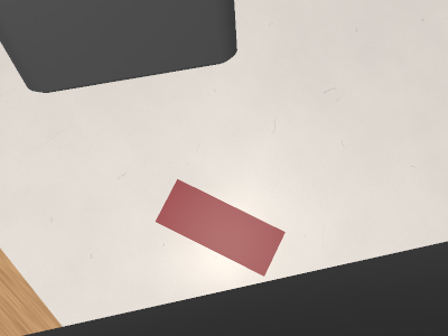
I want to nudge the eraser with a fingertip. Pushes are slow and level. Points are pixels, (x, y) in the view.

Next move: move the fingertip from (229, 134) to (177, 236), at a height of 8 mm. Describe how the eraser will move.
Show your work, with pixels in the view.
In the view, it goes mostly down.
The center of mass is at (220, 227).
The push's line passes left of the center of mass.
Pushing down, left of the center of mass, turns it counterclockwise.
Answer: It slides, and turns counterclockwise by about 50° (seen from above).
